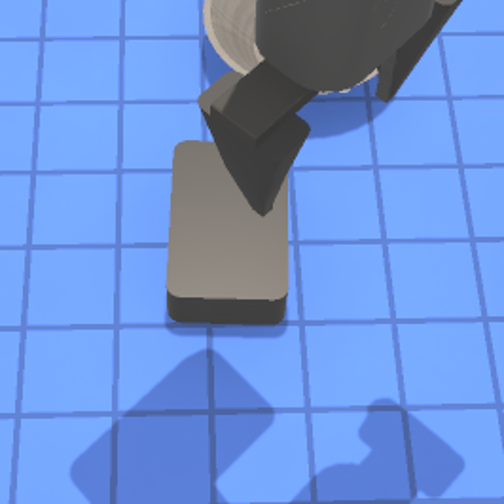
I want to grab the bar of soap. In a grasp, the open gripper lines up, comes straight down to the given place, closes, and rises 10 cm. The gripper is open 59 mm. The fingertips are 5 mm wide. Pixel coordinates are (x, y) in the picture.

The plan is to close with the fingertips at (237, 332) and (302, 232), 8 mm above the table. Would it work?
No
